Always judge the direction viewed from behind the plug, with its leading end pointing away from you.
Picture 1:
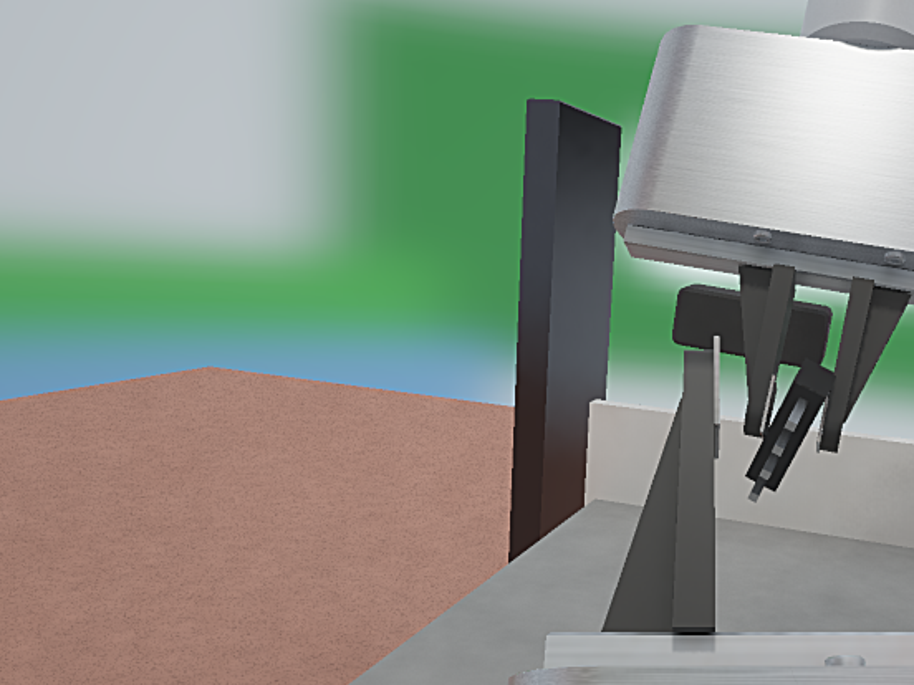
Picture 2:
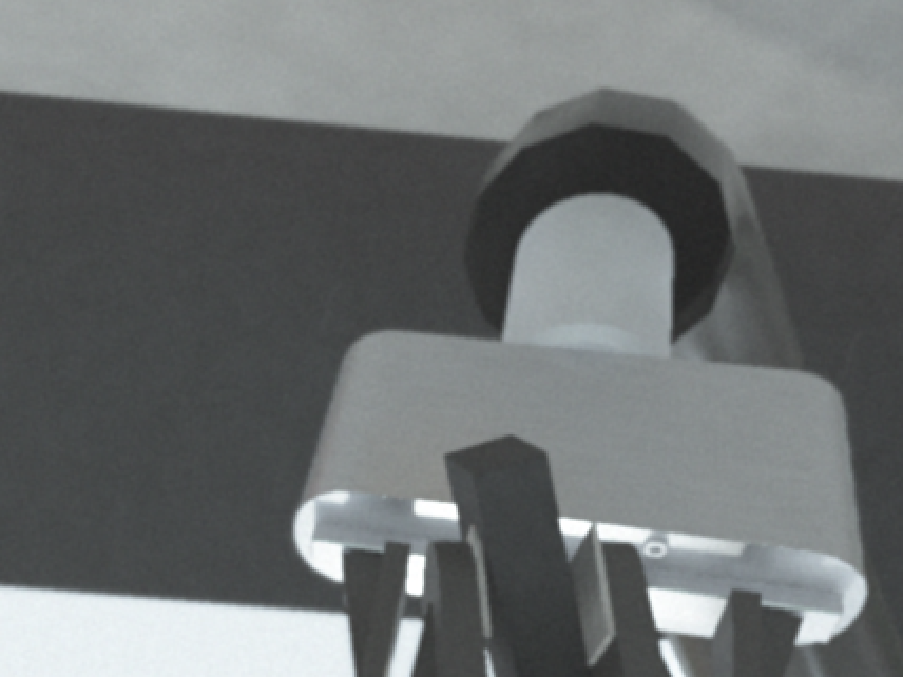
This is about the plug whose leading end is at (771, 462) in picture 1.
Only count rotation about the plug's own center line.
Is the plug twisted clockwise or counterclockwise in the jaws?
Counterclockwise
